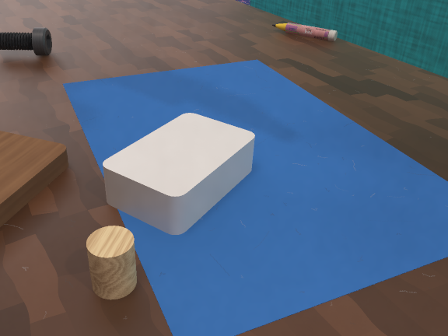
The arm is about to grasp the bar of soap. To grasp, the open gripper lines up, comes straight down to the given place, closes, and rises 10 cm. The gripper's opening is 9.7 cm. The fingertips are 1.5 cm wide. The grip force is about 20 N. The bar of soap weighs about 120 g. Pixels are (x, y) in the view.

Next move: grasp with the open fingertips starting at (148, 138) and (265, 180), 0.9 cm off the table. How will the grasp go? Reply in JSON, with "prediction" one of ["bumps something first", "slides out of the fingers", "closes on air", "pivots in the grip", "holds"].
{"prediction": "holds"}
